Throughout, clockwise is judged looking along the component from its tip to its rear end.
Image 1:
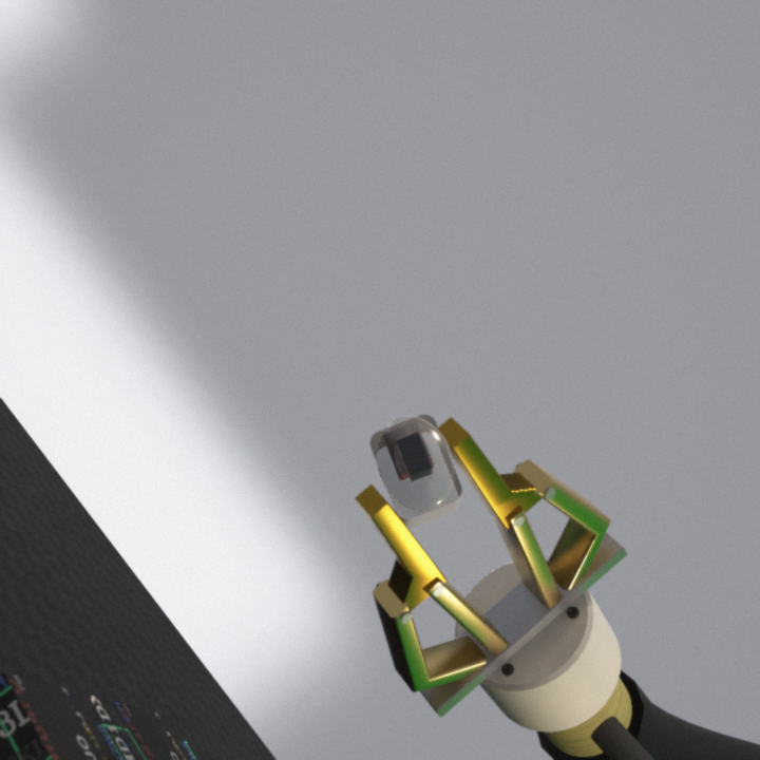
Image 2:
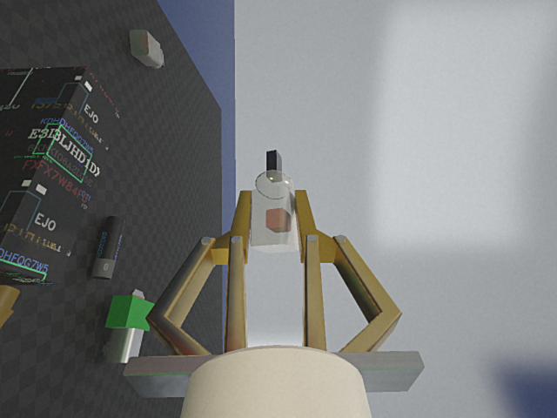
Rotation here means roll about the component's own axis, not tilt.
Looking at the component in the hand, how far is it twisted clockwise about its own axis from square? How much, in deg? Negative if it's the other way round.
19
